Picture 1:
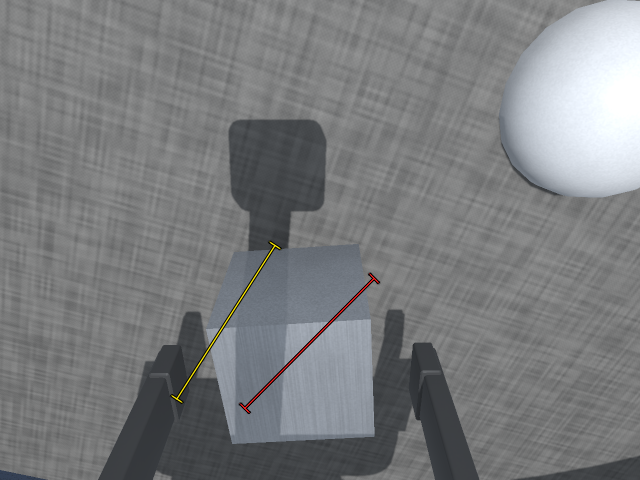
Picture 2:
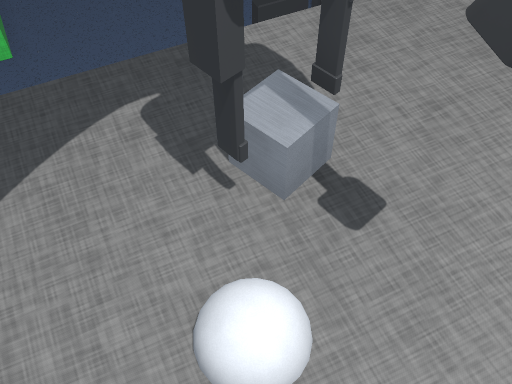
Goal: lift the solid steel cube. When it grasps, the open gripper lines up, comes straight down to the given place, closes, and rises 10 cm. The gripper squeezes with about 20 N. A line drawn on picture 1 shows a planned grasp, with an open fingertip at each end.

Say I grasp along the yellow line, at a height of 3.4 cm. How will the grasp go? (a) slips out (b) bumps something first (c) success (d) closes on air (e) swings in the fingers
a
